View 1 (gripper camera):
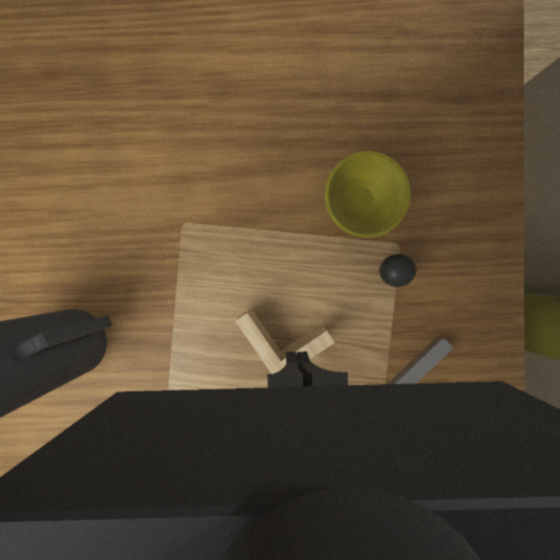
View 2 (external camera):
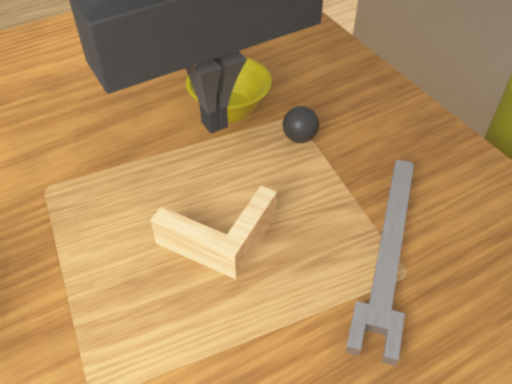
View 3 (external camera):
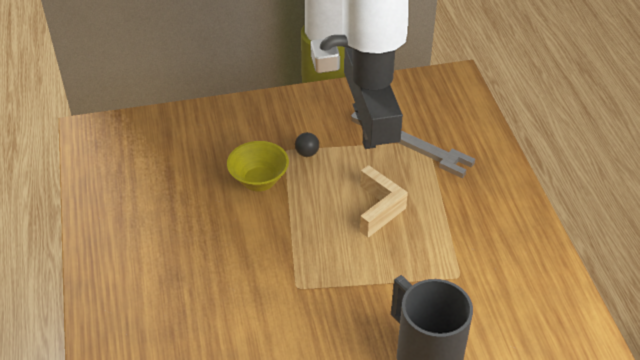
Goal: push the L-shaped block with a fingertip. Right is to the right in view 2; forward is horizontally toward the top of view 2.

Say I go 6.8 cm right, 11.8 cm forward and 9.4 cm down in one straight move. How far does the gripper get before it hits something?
About 14.7 cm
